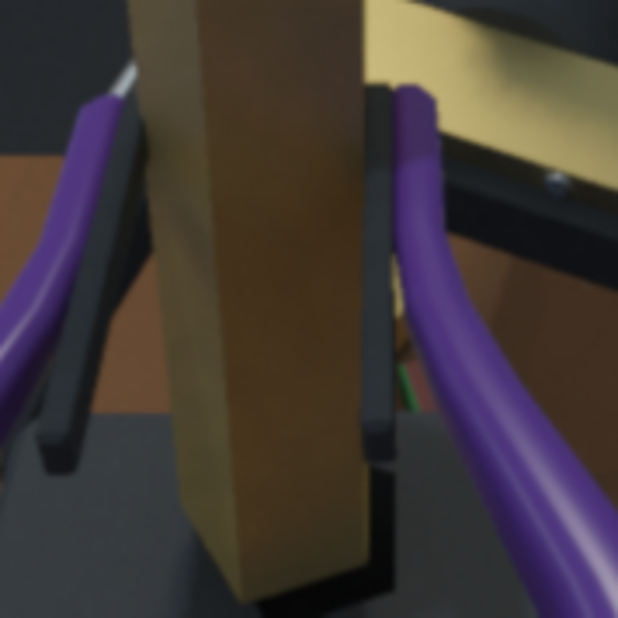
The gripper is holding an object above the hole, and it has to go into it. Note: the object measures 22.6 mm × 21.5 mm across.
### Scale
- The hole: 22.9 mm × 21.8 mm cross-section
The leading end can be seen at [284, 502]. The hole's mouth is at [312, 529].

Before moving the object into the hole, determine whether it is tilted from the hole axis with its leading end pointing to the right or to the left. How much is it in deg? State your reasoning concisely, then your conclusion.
Leading end at [284, 502]
50 mm back along its center line: [267, 166]
If it were straight, that would be at [267, 166]
The difference has a component of 0.0 px to the left
At about 10.34 px/mm, that's 0.0 / 10.34 = 0.0 mm
Its top leans asin(0.0 / 50) = 0° that way
Final answer: 0°
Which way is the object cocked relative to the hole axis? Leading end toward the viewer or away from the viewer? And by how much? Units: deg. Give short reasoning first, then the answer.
If it were straight, the object would be seen about 35° from end-on
It's seen about 35° from end-on
Its top leans 35 - 35 = 0°
Final answer: 0°
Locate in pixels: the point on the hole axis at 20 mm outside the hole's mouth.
[308, 411]
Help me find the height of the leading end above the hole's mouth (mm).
5.0
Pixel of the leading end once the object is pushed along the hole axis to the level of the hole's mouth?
[285, 531]
